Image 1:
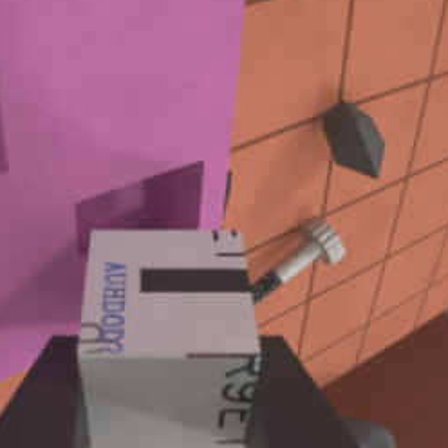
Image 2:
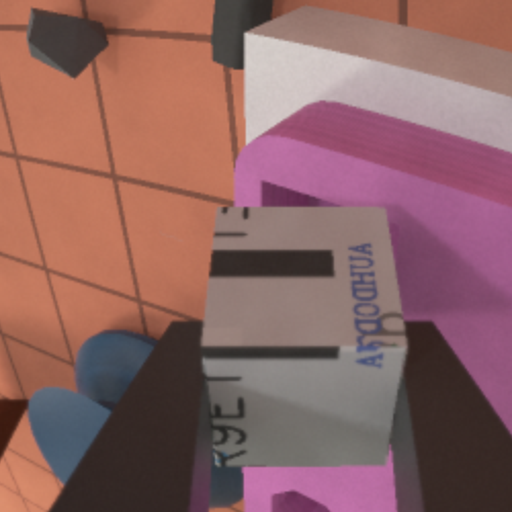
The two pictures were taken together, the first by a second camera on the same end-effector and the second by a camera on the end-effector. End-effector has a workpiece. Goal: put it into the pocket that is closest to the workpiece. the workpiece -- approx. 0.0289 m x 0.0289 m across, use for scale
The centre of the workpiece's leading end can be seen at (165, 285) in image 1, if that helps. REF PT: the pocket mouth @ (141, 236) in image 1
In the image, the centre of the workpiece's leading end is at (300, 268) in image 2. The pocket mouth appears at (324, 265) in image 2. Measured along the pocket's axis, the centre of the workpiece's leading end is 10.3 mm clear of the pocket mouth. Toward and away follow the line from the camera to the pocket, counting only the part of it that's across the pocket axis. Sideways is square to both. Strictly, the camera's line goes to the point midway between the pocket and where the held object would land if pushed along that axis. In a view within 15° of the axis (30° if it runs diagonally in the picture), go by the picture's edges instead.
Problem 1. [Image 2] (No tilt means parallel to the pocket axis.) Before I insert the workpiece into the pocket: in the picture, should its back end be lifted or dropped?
Lifted
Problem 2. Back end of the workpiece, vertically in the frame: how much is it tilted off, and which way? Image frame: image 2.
29°, down
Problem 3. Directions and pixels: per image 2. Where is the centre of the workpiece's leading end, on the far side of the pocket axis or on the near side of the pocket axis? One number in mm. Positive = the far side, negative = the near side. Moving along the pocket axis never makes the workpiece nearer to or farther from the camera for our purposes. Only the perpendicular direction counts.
-4.9
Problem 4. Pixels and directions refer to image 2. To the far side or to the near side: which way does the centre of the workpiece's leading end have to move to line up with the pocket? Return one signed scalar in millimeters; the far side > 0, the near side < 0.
+4.9
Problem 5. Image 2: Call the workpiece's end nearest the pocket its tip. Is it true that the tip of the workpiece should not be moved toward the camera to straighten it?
No
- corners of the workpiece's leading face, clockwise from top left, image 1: (94, 230), (238, 231), (227, 334), (101, 334)
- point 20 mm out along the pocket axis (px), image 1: (194, 294)
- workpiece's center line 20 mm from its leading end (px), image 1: (166, 354)
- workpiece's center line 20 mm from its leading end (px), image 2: (301, 347)
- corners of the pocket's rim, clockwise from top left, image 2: (261, 179), (400, 225), (384, 348), (261, 299)
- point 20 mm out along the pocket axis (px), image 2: (270, 319)
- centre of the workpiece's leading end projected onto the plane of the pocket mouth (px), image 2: (327, 242)
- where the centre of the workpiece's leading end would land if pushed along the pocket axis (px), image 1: (140, 256)
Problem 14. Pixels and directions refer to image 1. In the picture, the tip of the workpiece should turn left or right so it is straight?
left
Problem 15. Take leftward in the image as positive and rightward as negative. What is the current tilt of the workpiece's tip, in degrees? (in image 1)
-24°
